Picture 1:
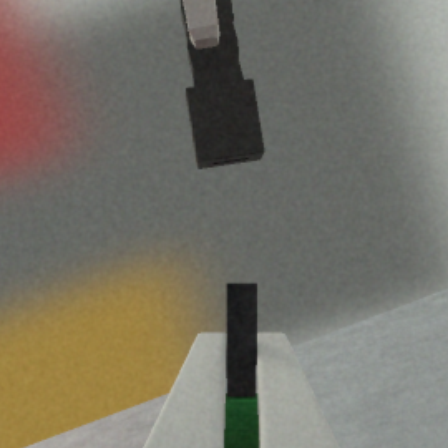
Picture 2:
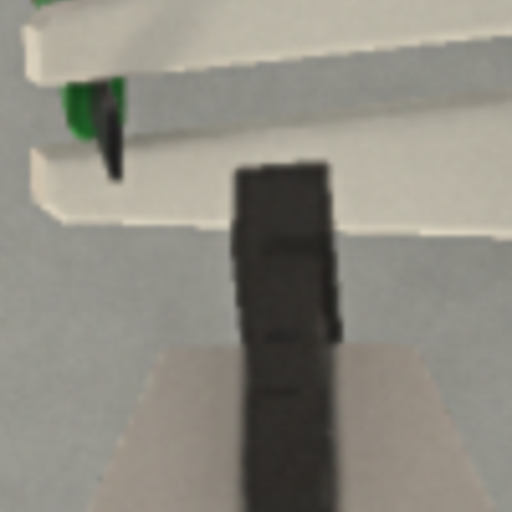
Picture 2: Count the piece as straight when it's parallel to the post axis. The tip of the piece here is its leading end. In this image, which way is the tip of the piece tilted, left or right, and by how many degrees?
Right, 8 degrees

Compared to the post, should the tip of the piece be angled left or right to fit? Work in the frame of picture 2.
Left.

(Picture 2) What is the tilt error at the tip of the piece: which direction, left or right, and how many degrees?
Right, 8°

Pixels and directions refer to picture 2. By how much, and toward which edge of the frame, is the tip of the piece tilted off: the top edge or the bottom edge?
9° toward the top edge

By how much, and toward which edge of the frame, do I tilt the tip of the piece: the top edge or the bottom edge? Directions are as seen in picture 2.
9° toward the bottom edge

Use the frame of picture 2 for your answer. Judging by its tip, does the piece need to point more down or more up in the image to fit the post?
down

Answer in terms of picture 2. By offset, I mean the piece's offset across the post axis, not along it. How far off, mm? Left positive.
-12.2 mm

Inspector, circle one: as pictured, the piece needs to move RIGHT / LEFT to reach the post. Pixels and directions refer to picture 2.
Left

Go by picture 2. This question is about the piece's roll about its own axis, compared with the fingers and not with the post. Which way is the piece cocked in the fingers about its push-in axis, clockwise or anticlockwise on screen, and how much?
anticlockwise, 5°

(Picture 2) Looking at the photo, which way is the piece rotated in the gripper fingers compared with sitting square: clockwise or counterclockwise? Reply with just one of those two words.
counterclockwise

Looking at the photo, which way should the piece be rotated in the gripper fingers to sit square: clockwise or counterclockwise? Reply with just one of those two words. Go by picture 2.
clockwise

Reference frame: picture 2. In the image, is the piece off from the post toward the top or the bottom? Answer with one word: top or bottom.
bottom

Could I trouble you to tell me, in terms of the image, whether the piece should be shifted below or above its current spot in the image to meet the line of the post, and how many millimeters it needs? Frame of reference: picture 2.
Above, 2.0 mm

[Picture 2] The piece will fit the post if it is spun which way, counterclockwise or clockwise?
clockwise

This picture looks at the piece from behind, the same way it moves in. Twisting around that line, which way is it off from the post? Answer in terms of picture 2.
Counterclockwise.
